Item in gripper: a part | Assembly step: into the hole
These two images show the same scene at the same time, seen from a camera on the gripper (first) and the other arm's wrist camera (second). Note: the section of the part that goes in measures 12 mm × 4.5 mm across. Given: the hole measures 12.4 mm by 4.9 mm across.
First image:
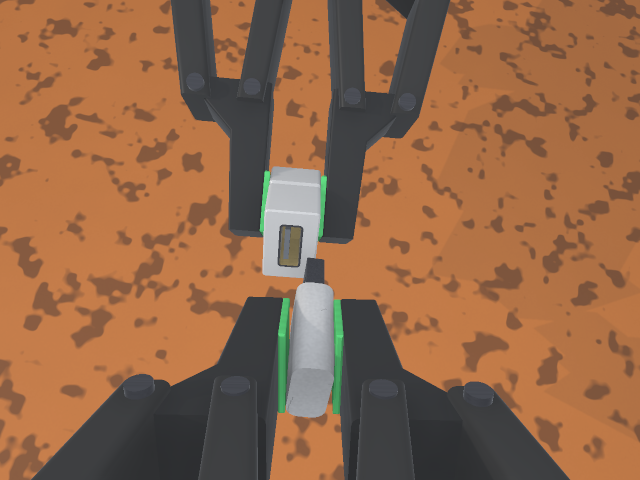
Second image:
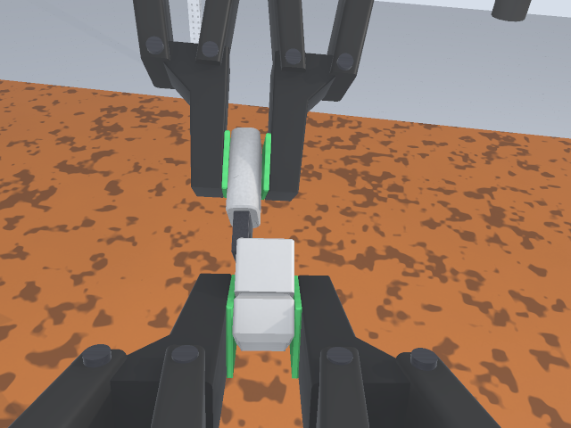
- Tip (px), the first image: (312, 275)
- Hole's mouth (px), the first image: (290, 246)
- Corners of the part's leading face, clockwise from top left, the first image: (307, 256), (324, 258), (317, 292), (301, 290)
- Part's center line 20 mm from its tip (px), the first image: (311, 330)
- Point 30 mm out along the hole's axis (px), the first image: (282, 333)
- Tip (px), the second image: (241, 258)
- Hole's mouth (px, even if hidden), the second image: (265, 251)
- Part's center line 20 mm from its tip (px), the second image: (244, 193)
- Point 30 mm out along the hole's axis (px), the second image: (267, 151)
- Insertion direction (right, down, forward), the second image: [-0.01, 0.92, -0.39]
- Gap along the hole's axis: 0.6 mm
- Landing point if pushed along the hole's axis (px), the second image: (241, 260)
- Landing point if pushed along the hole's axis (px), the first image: (312, 273)
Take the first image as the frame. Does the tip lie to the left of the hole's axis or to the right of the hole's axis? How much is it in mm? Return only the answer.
6.3 mm right
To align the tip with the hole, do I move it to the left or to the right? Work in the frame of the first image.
Left
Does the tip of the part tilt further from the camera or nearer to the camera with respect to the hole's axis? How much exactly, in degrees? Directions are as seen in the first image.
0°
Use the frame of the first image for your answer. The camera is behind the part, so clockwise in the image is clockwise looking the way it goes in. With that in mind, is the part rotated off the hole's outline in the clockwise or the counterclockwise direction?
It's rotated off in the clockwise direction.
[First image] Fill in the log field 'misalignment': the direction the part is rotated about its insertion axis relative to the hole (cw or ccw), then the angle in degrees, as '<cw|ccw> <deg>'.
cw 3
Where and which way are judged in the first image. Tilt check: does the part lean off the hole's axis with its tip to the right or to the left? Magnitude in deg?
0°
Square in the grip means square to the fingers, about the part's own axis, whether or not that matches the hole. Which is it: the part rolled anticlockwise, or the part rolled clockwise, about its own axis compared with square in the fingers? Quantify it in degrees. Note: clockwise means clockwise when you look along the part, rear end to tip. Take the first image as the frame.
7° clockwise
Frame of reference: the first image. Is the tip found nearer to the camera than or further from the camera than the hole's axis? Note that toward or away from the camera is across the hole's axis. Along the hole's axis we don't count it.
Further
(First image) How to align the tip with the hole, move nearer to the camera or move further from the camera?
Nearer
